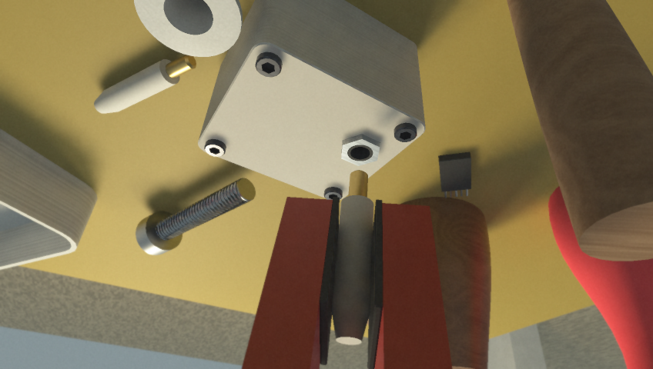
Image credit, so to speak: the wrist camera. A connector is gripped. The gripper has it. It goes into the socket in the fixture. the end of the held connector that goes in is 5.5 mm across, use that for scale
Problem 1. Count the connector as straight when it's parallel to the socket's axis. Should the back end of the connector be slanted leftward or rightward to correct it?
It should be slanted rightward.

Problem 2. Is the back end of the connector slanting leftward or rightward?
It slants leftward.

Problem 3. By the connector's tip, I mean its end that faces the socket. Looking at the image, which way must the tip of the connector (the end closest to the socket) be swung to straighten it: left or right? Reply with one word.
left
